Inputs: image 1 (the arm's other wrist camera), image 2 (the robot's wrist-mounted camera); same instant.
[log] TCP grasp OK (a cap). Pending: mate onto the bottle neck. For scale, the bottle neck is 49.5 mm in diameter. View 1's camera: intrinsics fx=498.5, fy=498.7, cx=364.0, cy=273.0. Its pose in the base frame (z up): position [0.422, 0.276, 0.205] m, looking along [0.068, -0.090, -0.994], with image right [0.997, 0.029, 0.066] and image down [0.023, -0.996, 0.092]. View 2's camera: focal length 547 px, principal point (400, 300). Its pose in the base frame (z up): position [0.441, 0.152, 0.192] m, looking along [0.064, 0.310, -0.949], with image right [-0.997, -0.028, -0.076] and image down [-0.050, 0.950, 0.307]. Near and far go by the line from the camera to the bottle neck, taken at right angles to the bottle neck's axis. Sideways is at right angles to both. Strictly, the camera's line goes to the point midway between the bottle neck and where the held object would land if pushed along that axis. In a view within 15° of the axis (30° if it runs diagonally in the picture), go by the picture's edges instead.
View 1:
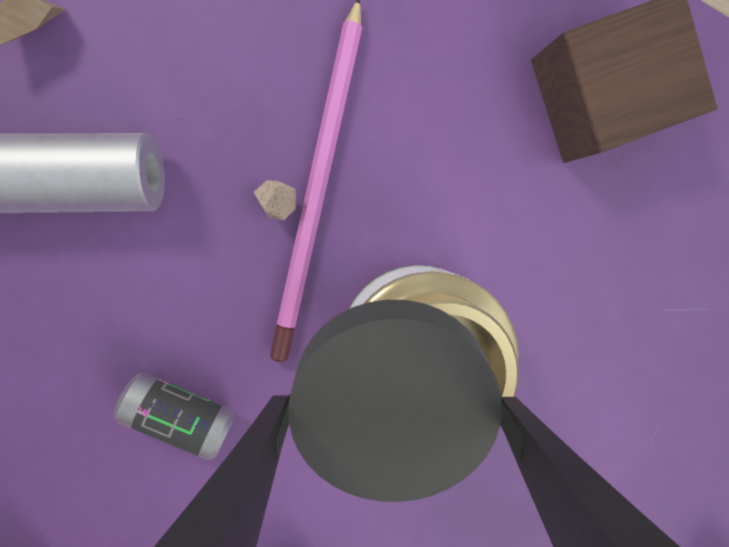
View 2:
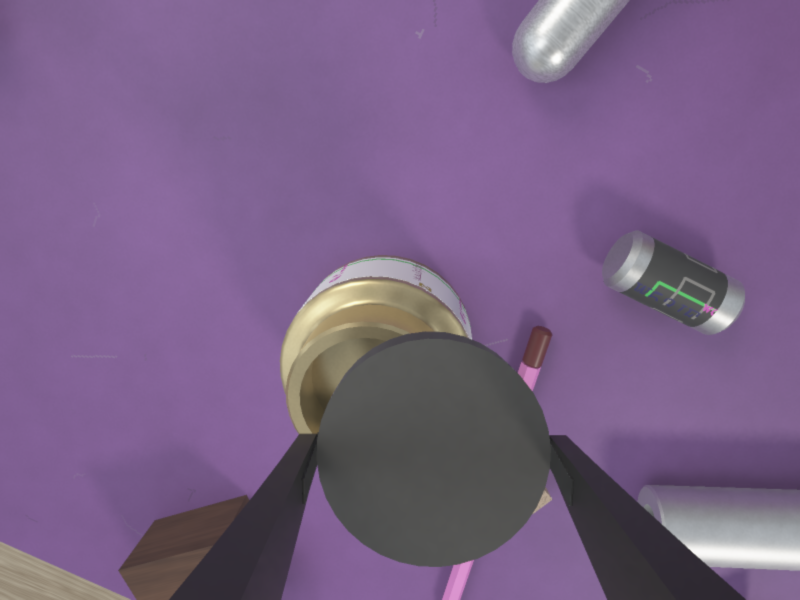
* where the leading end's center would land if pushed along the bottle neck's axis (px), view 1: (386, 374)
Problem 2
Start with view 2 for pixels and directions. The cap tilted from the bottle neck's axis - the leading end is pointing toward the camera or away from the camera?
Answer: away
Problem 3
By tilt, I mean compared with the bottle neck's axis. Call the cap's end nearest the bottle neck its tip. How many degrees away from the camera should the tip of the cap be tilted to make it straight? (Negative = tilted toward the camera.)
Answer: -13.8°
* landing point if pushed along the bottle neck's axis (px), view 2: (431, 408)
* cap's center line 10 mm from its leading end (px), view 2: (432, 450)
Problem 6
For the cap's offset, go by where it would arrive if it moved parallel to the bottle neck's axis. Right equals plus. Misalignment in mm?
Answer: 18 mm
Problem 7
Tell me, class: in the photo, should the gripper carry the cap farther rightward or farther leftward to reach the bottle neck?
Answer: It should carry it farther leftward.
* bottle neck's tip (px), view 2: (368, 402)
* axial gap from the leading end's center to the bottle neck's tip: 15 mm
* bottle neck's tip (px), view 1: (444, 376)
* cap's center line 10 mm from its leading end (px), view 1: (394, 409)
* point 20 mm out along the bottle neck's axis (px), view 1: (460, 398)
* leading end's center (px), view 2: (430, 436)
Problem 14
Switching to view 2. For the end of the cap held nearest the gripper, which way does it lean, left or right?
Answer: right
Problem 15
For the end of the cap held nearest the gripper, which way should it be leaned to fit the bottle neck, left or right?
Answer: left
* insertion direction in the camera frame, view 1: [-0.07, -0.09, 0.99]
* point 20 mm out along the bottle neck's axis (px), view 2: (358, 441)
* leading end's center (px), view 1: (392, 389)
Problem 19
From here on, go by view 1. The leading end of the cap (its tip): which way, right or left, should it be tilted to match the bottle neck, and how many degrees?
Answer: Left, 9.8°
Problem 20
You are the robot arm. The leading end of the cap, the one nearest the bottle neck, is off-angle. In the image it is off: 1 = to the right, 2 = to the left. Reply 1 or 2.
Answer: 1
